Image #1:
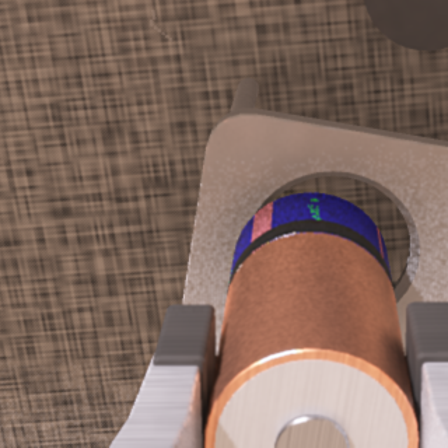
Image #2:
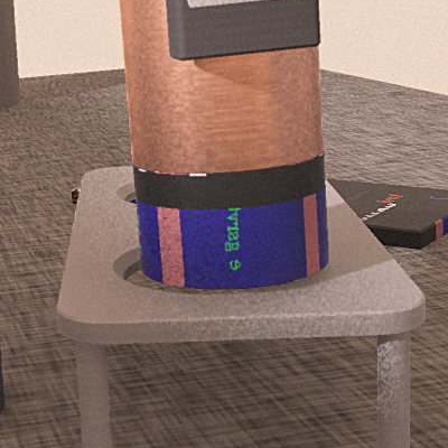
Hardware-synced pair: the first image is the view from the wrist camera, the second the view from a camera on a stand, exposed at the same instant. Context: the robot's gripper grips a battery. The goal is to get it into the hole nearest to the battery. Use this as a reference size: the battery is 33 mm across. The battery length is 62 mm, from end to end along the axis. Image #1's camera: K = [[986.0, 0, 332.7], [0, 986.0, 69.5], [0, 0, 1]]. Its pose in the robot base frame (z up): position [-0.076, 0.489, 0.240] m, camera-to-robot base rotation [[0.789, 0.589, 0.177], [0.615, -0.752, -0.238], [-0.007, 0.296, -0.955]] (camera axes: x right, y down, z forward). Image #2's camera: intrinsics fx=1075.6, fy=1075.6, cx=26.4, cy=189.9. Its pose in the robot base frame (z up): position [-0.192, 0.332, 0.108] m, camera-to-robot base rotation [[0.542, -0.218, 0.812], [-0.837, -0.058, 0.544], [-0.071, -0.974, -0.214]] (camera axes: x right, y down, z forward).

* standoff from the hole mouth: 0.1 cm
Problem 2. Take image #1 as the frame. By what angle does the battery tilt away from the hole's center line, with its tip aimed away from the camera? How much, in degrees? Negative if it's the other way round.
2
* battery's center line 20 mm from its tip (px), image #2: [226, 154]
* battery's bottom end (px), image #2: [233, 264]
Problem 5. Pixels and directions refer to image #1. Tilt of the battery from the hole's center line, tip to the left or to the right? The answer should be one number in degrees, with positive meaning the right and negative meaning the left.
-2
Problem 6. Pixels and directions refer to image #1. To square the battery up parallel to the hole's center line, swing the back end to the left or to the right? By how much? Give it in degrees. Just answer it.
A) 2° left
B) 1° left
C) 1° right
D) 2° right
A
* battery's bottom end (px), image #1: [310, 263]
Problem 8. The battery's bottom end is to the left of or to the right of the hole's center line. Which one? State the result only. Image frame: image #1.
left
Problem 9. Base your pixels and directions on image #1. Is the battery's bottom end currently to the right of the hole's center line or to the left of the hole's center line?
left
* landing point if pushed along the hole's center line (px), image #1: [310, 261]
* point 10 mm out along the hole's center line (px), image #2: [212, 209]
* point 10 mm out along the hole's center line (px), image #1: [332, 274]
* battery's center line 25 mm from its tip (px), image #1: [310, 324]
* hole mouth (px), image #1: [332, 251]
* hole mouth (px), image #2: [214, 262]
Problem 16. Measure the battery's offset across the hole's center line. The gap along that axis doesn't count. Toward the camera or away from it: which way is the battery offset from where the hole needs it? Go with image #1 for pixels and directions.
Away
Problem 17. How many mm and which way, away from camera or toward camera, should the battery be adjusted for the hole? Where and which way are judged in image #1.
3 mm toward the camera.
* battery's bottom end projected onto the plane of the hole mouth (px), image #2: [234, 268]
